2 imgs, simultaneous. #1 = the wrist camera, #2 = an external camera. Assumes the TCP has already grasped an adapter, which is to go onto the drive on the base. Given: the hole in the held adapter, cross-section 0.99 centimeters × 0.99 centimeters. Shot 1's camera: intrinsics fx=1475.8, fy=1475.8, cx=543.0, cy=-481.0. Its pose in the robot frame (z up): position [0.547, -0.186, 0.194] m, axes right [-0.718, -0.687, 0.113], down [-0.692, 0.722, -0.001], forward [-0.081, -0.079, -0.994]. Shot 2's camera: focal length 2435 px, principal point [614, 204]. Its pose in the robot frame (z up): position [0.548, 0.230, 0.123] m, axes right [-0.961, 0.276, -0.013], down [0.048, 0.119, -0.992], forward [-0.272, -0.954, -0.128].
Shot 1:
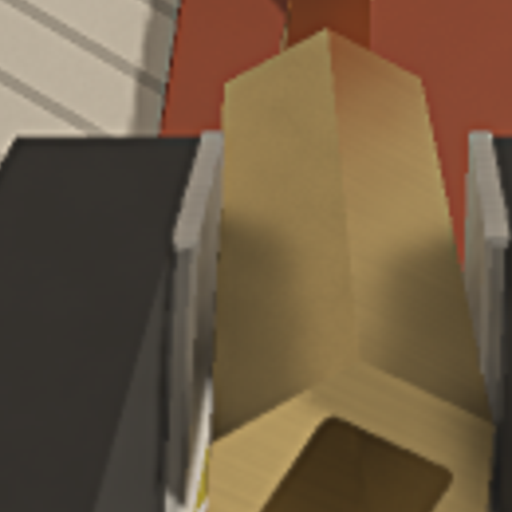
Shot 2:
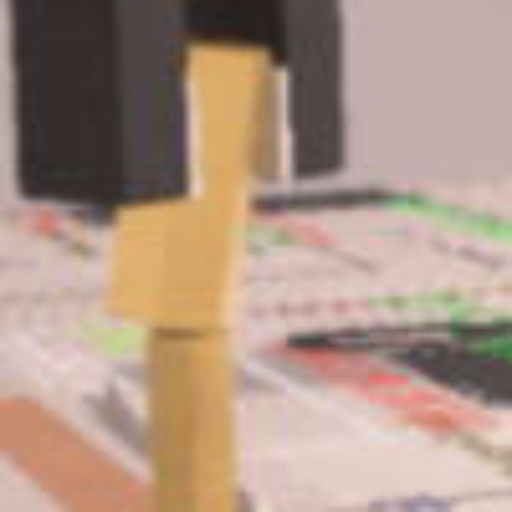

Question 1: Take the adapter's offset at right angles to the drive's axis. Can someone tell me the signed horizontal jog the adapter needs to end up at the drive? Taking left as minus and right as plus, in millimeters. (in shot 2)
+2.8 mm

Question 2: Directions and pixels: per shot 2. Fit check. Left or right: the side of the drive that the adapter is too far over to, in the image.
Left

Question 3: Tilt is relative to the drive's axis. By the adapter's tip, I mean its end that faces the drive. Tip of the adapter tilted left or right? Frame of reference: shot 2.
Left

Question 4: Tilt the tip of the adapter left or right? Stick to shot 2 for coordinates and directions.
Right

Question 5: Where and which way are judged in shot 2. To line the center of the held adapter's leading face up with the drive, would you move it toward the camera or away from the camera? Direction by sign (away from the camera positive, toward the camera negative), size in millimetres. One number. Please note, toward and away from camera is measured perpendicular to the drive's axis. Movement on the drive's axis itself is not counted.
-3.5

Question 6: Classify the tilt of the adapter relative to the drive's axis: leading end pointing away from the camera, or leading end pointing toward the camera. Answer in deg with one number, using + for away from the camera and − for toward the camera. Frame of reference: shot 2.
2.2

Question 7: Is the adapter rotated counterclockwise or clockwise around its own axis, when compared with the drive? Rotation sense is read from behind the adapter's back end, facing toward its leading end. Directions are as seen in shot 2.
Clockwise

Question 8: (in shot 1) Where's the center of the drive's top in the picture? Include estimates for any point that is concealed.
[311, 172]

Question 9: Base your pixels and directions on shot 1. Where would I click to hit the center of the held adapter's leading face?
[320, 131]

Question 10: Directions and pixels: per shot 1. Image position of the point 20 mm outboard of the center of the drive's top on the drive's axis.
[300, 285]

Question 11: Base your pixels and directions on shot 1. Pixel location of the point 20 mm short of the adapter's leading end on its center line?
[331, 273]

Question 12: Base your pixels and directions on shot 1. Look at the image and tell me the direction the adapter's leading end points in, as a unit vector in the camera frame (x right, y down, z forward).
[-0.19, -0.15, 0.97]

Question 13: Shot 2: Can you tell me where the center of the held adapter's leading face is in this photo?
[169, 317]

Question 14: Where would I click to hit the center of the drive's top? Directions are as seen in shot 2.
[188, 331]

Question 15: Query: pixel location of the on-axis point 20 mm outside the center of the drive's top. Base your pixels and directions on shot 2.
[183, 201]

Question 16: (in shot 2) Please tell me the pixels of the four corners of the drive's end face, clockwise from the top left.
[143, 332], [191, 323], [232, 329], [185, 339]

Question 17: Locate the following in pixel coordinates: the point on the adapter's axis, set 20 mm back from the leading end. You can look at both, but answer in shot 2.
[186, 190]

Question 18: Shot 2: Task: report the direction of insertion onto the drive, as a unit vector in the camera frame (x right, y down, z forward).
[0.01, 0.99, 0.13]

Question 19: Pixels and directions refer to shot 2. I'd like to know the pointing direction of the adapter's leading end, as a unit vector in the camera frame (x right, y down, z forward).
[-0.16, 0.98, 0.13]

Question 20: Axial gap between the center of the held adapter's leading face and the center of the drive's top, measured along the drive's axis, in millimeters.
1.6 mm

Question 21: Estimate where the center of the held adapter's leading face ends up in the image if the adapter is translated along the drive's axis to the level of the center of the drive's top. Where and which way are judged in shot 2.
[170, 328]

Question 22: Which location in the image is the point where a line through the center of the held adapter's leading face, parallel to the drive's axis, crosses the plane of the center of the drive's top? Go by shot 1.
[321, 124]
